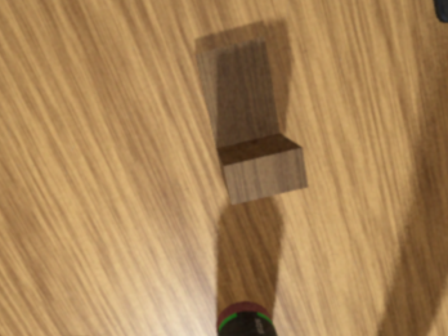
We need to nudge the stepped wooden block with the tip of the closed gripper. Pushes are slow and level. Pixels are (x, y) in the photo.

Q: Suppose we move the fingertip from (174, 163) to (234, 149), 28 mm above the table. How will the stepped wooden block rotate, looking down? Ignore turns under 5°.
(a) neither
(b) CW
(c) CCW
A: a
